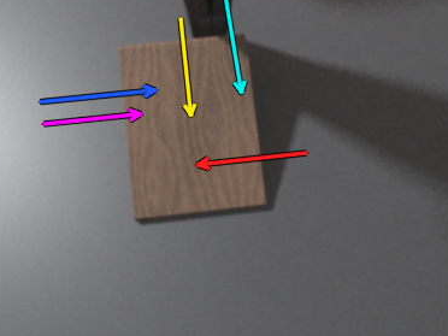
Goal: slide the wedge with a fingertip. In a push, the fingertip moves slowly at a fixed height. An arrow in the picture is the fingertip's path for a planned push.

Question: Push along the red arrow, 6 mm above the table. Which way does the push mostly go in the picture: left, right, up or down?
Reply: left

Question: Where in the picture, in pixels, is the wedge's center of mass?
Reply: [190, 111]

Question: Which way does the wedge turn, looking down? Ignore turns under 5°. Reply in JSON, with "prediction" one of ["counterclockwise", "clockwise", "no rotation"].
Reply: {"prediction": "clockwise"}
